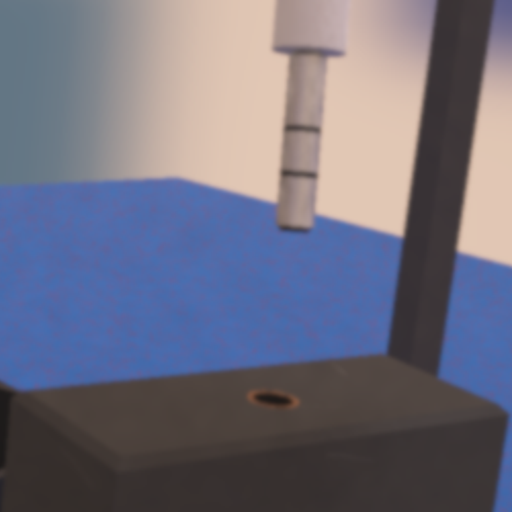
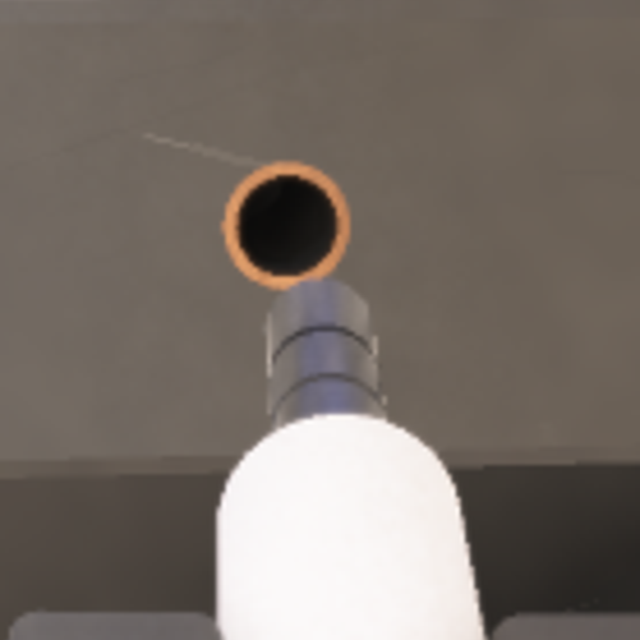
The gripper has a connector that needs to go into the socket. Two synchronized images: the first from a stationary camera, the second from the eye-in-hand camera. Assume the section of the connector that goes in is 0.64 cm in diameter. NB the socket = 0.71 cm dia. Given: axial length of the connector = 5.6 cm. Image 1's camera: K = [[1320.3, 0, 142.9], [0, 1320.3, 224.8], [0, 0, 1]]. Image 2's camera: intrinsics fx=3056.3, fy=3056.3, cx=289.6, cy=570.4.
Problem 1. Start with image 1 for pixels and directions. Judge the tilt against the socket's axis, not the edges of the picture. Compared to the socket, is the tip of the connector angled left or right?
Right.
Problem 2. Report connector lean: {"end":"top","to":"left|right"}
{"end":"top","to":"left"}
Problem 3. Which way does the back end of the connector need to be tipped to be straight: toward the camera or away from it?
The back end needs to be tipped toward the camera.
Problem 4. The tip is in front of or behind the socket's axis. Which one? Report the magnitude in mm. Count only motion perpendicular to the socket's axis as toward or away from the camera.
behind, 2.5 mm
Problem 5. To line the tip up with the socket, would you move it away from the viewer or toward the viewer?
toward
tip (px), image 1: (294, 232)
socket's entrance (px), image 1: (273, 399)
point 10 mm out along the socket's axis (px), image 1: (280, 342)
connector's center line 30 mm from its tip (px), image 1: (308, 52)
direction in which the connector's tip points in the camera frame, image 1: [-0.08, 1.00, -0.01]
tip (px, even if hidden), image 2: (318, 323)
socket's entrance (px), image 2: (286, 226)
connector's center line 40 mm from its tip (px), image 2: (348, 611)
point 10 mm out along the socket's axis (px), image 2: (305, 247)
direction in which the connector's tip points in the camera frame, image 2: [-0.03, -0.42, 0.91]
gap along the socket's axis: 28.4 mm
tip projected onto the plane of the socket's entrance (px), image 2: (263, 253)
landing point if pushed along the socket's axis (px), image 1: (273, 395)
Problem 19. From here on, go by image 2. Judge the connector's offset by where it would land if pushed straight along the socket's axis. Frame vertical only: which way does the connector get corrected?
Toward the top
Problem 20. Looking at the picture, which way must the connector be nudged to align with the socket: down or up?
Up
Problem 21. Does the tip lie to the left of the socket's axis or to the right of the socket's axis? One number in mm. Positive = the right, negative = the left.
-1.6
